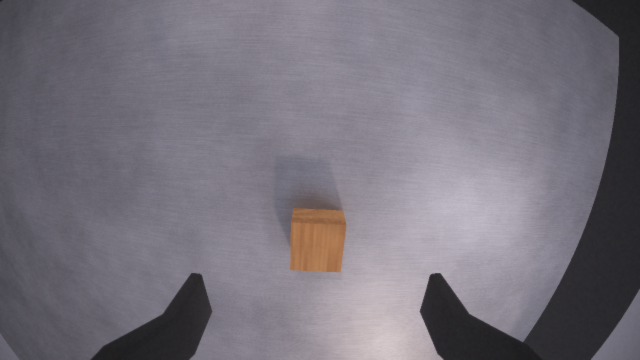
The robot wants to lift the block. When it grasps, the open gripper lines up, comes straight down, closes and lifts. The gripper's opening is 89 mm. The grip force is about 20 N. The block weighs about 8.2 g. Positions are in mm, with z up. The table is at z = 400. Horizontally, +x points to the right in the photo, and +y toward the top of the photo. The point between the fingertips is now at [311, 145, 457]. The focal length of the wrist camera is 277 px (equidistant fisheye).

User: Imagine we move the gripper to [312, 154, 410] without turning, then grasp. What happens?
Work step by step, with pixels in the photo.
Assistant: Open fingertips: [234, 223] and [400, 223]
Their height above the table: 10 mm
Way in: clear.
The fingers overlap it by 7 mm from their tips.
Width at the pads: 27 mm
Once gripped, the pads press on it head-on.
Weight: about 8.2 g
Center of mass: [316, 240], 9 mm horizontally from the middle of where it's gripped
The pads can hold that.
Answer: It's held firmly, and lifts cleanly.
